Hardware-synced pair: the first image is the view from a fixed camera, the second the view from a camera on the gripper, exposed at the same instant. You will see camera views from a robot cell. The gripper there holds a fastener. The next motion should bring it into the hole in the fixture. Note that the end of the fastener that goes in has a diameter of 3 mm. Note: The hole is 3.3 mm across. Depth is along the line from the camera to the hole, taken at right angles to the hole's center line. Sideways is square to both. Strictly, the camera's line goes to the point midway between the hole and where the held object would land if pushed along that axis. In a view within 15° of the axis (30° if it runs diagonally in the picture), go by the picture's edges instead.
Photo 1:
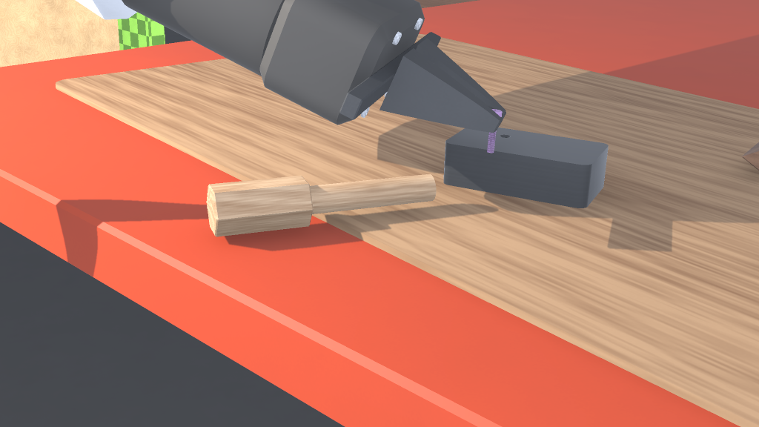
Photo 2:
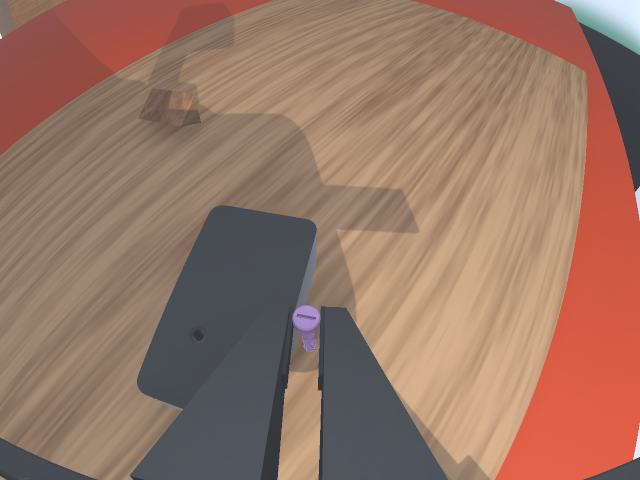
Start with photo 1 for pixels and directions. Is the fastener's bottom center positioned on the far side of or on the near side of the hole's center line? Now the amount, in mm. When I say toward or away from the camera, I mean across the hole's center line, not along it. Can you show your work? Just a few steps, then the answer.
Photo 1: bottom at [490, 151], hole at [505, 136]
Photo 2: bottom at [309, 346], hole at [197, 334]
Let g be the gap along the axis, d the offset away from photo 1's camera, and s the offset to the right in photo 1
s ≈ -5.6 mm
In photo 1 it looks -6.7 mm out along the axis: 0.96 g + 0.27 d = -6.7
In photo 2 it looks 18.6 mm across the axis (right is positive): -0.77 d + 0.63 s = 18.6
Solving: g = 1.1 mm, d = -28.7 mm
Answer: Near side, 28.7 mm
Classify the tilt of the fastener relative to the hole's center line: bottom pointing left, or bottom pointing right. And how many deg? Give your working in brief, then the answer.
Bottom at [490, 151]
10 mm back along its center line: [493, 128]
If it were straight, that would be at [492, 128]
The difference has a component of 1.0 px right
At about 2.51 px/mm, that's 1.0 / 2.51 = 0.4 mm
Its top leans asin(0.4 / 10) = 2° that way, so its bottom points left
Answer: Left, 2°
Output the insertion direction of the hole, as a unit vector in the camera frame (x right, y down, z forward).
[-0.03, 0.93, 0.36]
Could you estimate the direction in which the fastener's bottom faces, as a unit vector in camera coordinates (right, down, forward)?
[-0.07, 0.94, 0.34]
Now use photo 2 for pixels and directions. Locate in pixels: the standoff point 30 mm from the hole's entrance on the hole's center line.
[153, 276]
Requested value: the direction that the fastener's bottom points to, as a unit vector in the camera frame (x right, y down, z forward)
[0.01, 0.61, 0.79]
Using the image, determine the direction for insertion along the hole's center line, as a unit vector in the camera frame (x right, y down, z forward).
[-0.01, 0.58, 0.81]
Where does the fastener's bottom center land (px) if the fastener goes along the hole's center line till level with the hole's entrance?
[309, 348]
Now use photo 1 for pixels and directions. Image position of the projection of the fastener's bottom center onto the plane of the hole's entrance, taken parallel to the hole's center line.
[490, 154]
